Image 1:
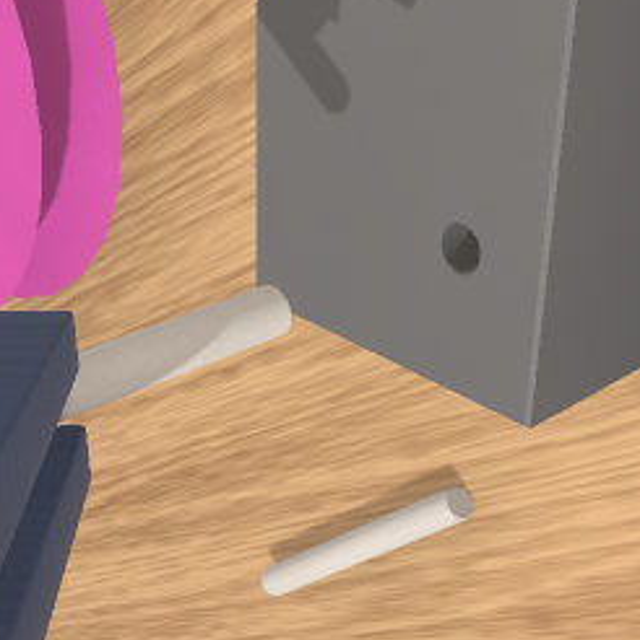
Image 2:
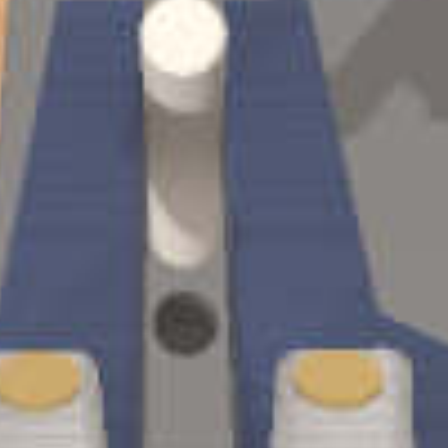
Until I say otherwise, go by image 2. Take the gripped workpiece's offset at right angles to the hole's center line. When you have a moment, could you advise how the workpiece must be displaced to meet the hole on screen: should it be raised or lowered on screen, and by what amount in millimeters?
Lowered, 3 mm
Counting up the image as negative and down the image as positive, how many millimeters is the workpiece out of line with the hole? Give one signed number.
-3 mm
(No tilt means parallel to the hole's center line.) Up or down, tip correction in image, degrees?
Up 2°
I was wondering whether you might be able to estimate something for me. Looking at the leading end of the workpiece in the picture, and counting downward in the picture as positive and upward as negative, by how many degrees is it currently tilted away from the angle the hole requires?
+2°
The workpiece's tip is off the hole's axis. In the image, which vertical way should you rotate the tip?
Up
